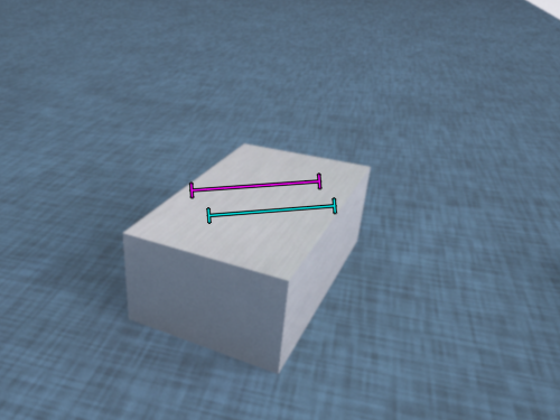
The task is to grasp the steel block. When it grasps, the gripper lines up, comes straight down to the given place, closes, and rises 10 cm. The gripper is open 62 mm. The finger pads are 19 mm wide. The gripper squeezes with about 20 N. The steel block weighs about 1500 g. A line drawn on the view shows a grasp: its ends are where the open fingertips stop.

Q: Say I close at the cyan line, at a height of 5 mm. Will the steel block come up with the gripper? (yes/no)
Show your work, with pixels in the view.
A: Open fingertips: [208, 215] and [334, 205]
Way in: clear.
The fingers overlap it by 30 mm from their tips.
They meet a corner or a slope.
That's too steep for friction to hold.
Answer: no
